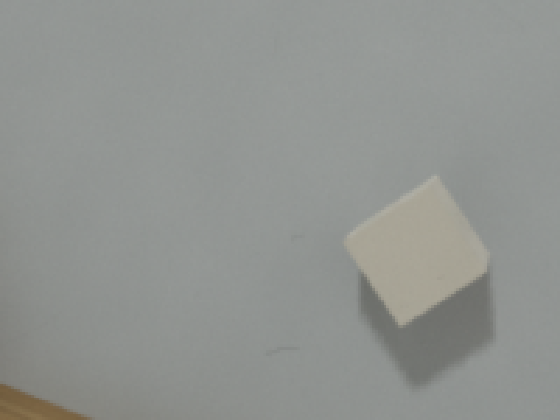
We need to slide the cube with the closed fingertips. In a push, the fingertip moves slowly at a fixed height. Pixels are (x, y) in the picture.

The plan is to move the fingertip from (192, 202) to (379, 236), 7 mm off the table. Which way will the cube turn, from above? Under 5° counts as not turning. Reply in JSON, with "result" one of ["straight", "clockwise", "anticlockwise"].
{"result": "straight"}
